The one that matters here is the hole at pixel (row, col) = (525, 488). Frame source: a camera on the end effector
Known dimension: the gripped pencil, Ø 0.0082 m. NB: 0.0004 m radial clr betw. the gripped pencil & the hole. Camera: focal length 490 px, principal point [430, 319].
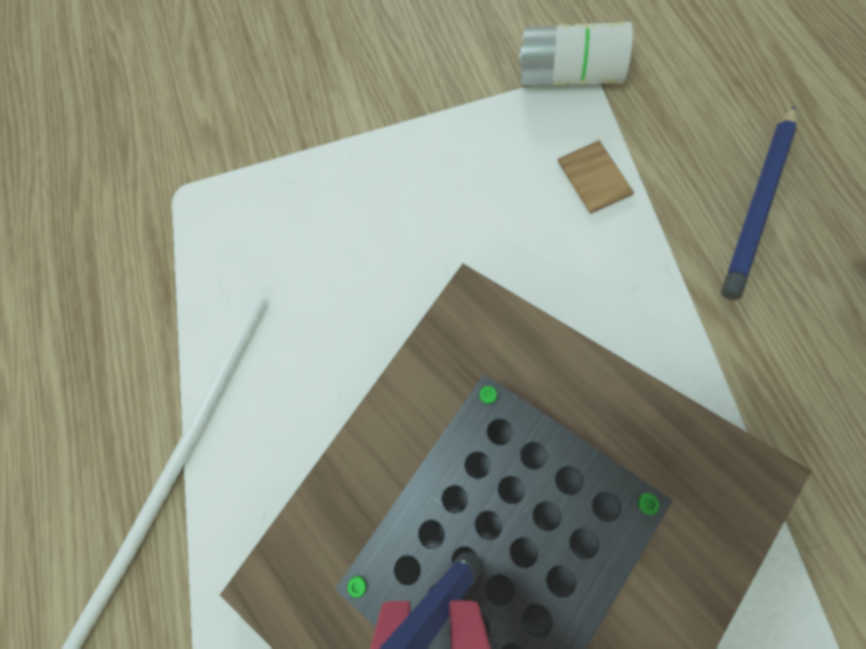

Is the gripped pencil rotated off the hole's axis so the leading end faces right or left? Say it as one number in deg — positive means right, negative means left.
8.6
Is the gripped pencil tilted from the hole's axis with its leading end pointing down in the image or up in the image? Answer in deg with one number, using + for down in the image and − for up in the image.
-6.0
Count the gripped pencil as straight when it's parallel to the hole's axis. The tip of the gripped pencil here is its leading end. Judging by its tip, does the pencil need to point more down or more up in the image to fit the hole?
down
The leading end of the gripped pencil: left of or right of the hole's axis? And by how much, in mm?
6.6 mm left
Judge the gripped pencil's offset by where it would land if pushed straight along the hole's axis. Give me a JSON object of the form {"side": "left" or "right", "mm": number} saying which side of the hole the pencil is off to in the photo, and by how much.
{"side": "left", "mm": 6.6}
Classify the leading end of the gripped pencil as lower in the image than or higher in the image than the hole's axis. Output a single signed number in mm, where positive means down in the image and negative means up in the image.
11.8
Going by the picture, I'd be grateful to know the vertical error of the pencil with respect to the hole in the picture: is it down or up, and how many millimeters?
Down, 11.8 mm
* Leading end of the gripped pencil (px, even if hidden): [468, 565]
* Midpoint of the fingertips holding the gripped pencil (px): [430, 607]
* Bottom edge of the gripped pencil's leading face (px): [469, 576]
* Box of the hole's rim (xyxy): [474, 510, 502, 540]
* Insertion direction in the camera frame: [0.15, 0.30, 0.94]
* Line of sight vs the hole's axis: 5.6°
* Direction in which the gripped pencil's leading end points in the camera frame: [0.29, 0.19, 0.94]
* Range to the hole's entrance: 17.1 cm
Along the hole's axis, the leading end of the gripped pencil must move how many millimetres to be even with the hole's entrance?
Hard to tell when looking along the axis: about 0 to 9 mm. A side view would settle it.
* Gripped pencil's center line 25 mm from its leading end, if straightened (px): [461, 582]
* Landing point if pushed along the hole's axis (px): [468, 565]
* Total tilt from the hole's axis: 10.5°
